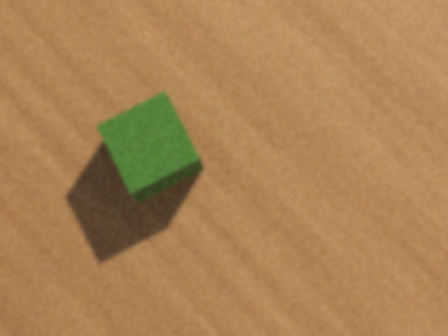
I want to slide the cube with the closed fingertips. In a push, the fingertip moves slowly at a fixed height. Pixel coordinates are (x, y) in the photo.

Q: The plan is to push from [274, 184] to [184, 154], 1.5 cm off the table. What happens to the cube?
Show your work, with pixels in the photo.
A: In the photo, it goes mostly left.
The center of mass is at [151, 147].
The push's line passes through the center of mass.
Pushing left, through the center of mass, slides it with almost no turn.
Answer: It slides along with almost no turn.
